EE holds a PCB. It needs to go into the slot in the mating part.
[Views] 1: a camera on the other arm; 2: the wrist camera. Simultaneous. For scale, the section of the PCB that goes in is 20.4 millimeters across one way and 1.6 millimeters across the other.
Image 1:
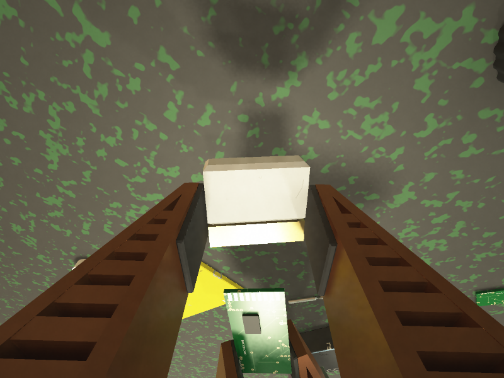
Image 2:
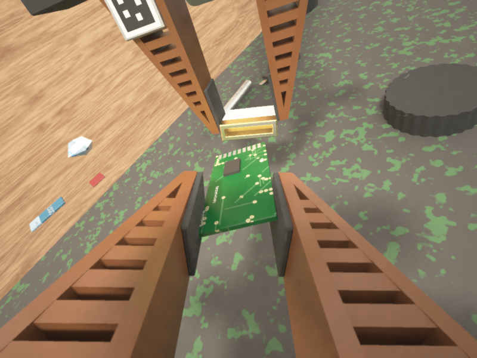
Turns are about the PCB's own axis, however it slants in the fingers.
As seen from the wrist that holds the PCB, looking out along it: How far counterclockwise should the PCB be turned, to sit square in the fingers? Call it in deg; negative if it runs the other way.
-20
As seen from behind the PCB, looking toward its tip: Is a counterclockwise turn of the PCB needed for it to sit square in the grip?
no
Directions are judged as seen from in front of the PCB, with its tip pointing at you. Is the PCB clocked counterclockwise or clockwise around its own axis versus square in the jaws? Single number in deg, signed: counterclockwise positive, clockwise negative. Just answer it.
-20
